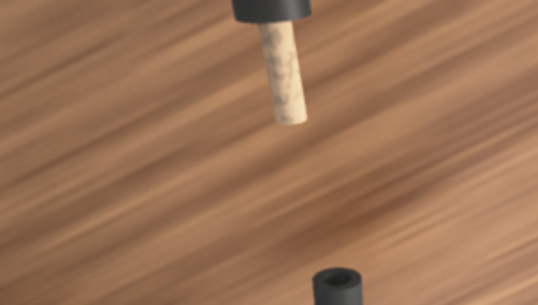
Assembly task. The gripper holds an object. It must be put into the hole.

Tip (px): (291, 120)
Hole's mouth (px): (337, 278)
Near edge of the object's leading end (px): (291, 124)
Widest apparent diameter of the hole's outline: 30 px
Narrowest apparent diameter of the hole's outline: 14 px
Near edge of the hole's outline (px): (338, 285)
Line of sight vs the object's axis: 74.4°
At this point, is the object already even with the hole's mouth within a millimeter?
No
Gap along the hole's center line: 24 mm
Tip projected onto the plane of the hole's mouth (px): (305, 266)
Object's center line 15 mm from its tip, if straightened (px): (281, 12)
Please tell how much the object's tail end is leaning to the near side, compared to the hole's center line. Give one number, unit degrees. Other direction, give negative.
-1.9
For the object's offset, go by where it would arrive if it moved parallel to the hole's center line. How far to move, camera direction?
5 mm toward the camera.
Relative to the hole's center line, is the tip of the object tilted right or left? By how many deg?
Right, 4.6°
